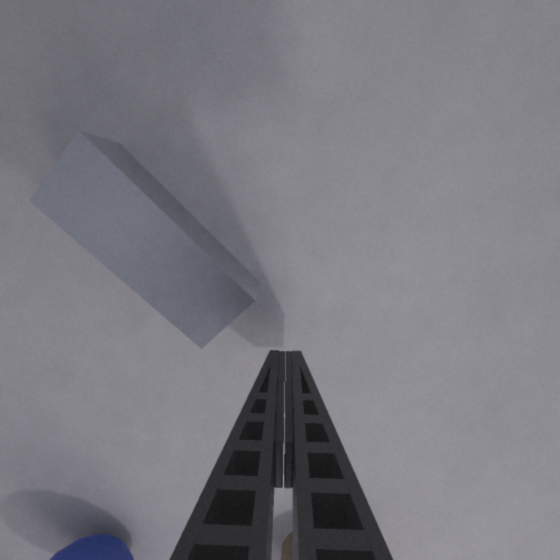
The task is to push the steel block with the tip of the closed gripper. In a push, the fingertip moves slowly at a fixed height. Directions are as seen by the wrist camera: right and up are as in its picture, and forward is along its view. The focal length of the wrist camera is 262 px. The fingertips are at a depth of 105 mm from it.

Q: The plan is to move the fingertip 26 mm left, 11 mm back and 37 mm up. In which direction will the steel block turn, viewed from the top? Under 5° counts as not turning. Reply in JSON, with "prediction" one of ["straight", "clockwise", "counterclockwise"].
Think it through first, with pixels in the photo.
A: The push goes from [285, 368] to [213, 276].
In the photo, it goes mostly up.
The center of mass is at [161, 247]. Projected to the push's height, it's at [156, 249].
The push's line passes right of the center of mass.
Pushing up, right of the center of mass, turns it counterclockwise.
Answer: {"prediction": "counterclockwise"}

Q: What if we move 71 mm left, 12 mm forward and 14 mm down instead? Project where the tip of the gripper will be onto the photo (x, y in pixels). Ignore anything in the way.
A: [125, 391]
